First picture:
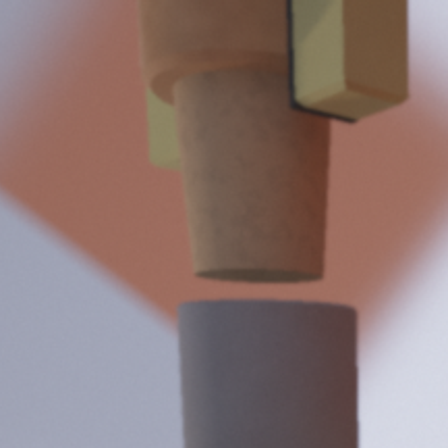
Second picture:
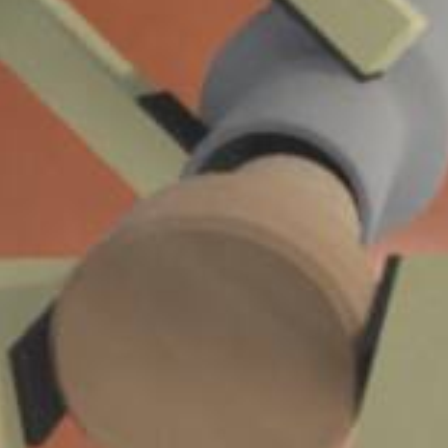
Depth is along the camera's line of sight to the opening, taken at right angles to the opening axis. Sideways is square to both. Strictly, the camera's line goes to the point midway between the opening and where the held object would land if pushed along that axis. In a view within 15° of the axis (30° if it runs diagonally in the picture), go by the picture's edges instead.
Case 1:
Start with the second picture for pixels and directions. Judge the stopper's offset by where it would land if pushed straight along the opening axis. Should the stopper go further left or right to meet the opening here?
left

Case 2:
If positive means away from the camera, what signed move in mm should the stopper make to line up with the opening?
+1.1 mm
